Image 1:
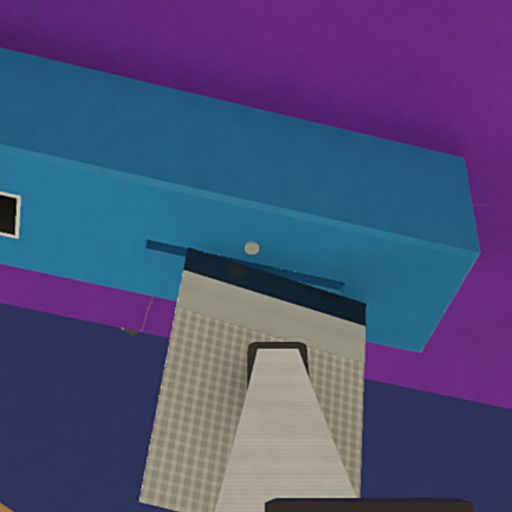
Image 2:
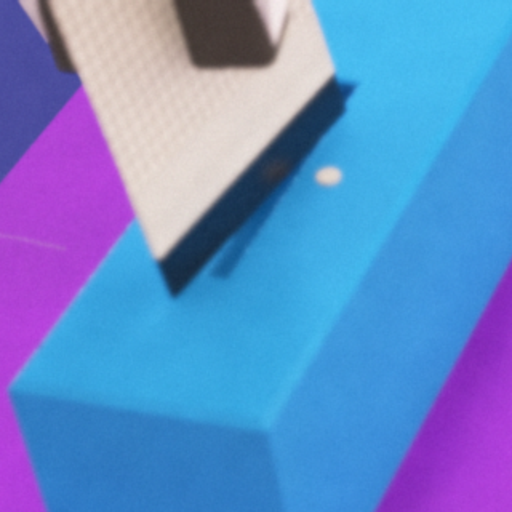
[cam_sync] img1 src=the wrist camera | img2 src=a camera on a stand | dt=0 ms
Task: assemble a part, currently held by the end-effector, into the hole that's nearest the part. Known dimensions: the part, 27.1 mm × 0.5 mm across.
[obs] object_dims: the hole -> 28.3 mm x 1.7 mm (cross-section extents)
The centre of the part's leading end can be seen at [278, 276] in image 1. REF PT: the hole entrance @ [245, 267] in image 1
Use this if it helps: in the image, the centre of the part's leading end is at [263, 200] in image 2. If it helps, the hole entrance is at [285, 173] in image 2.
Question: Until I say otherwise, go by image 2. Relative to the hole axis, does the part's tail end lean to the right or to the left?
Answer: Left
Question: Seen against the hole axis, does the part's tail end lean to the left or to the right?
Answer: Left
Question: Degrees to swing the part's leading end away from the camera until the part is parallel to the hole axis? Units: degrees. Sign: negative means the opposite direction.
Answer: 4
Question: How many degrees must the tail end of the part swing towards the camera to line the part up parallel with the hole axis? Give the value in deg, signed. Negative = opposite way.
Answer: 4
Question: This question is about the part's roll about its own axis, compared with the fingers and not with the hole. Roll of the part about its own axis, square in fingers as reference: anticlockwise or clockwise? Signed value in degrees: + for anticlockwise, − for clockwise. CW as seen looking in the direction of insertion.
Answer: -20
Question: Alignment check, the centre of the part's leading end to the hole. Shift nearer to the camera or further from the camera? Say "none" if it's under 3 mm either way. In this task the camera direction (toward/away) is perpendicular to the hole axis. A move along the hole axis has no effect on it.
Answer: Further
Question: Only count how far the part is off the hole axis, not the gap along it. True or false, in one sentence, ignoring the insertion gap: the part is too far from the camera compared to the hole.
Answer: False, it is not too far from the camera.
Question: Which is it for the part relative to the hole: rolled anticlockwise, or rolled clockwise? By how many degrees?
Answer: Clockwise, 8°
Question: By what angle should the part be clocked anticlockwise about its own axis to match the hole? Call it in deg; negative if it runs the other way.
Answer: 8
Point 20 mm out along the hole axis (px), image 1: [233, 378]
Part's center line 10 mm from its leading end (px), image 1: [272, 336]
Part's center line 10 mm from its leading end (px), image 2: [225, 98]
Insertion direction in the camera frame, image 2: [0.06, 0.74, 0.67]
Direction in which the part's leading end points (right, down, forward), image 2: [0.20, 0.76, 0.62]
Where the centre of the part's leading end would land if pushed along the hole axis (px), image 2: [264, 206]
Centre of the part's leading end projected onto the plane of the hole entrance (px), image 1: [278, 273]
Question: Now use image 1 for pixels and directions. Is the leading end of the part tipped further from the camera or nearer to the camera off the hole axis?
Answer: Nearer
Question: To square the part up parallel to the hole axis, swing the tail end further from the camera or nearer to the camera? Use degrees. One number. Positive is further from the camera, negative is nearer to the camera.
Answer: -8
